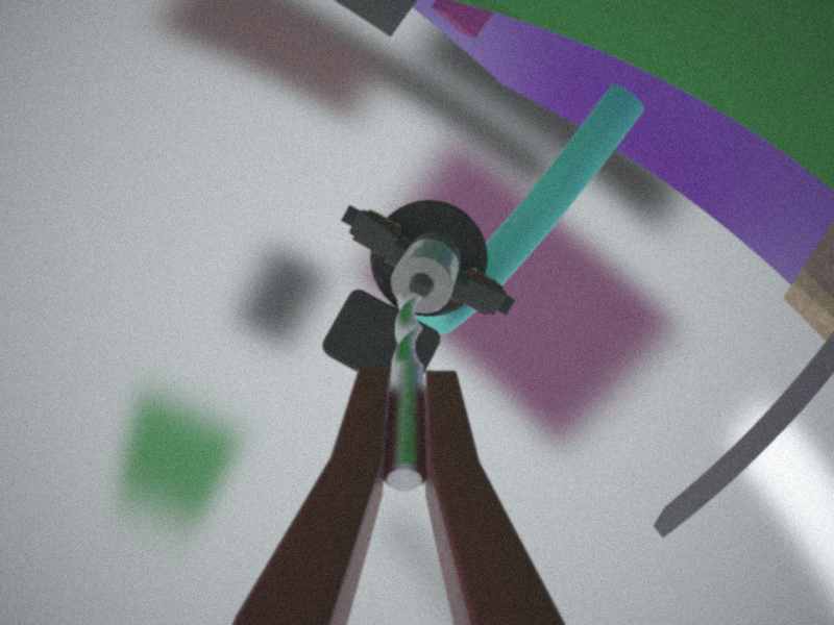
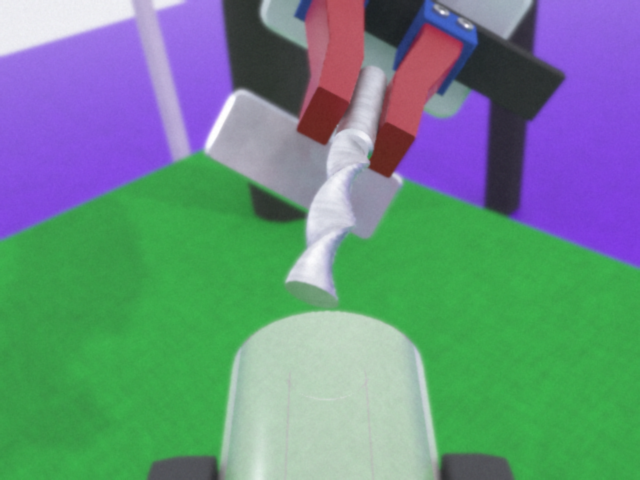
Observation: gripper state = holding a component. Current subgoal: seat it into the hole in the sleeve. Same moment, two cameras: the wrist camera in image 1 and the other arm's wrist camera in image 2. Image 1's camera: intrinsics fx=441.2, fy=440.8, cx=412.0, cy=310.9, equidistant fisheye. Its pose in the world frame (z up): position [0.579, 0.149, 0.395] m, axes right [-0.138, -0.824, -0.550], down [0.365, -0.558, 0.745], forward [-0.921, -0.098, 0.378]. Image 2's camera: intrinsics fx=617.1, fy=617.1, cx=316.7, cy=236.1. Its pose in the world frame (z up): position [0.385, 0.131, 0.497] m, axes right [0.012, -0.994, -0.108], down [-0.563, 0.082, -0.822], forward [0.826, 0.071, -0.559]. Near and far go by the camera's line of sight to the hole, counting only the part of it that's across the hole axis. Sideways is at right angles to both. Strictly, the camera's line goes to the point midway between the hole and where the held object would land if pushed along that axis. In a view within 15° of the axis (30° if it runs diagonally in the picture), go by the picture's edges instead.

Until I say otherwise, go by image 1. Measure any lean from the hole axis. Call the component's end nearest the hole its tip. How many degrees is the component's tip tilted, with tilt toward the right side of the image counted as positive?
-10°
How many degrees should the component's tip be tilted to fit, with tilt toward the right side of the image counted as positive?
10°
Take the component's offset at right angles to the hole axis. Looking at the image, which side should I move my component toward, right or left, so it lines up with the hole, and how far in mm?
Right, 1.9 mm
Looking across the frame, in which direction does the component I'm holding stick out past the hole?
To the left.
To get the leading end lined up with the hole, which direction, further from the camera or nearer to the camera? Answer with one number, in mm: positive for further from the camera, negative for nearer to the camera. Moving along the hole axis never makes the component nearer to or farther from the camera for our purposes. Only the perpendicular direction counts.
0.7
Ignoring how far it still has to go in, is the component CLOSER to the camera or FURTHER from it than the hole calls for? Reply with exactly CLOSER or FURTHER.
CLOSER
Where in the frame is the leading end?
(409, 297)
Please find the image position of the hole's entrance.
(421, 285)
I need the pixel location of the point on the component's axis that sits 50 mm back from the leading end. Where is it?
(406, 394)
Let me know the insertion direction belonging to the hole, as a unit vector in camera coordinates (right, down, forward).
[0.19, -0.44, 0.88]
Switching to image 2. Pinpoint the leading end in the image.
(311, 294)
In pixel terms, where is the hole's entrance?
(327, 373)
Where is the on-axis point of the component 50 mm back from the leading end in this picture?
(357, 129)
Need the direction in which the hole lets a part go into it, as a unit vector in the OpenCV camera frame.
[0.00, 0.65, -0.76]
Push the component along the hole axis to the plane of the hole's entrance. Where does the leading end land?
(310, 376)
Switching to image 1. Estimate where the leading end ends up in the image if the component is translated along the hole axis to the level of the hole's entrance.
(417, 281)
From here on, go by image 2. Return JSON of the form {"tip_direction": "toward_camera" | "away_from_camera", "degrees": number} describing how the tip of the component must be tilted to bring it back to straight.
{"tip_direction": "away_from_camera", "degrees": 4}
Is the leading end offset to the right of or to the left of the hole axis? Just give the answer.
left
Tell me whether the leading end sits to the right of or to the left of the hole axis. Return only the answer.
left
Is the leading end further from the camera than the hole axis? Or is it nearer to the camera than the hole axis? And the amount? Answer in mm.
further, 0.6 mm
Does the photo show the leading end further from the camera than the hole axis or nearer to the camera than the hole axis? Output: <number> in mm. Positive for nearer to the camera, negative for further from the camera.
-0.6
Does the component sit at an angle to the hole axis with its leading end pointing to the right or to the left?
left
